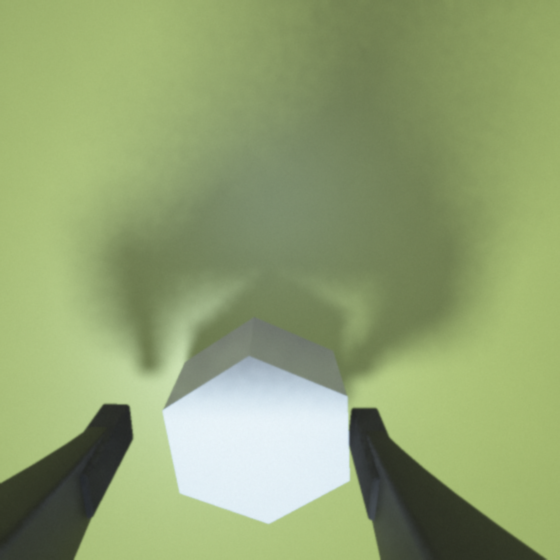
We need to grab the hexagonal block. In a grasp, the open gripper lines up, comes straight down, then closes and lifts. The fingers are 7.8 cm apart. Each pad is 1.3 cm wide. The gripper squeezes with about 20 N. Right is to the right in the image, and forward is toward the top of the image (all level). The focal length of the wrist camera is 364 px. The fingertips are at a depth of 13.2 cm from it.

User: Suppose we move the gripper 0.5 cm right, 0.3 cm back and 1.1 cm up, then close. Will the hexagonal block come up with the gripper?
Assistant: No

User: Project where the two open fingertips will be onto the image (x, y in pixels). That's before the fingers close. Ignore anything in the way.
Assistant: (137, 450) and (369, 453)
